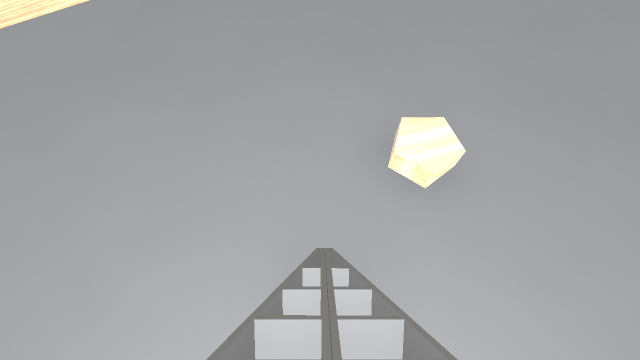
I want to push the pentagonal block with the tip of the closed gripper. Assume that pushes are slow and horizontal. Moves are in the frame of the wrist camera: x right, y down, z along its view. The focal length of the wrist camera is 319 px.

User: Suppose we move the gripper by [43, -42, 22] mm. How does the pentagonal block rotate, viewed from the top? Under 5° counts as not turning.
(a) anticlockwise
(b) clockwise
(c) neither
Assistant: c
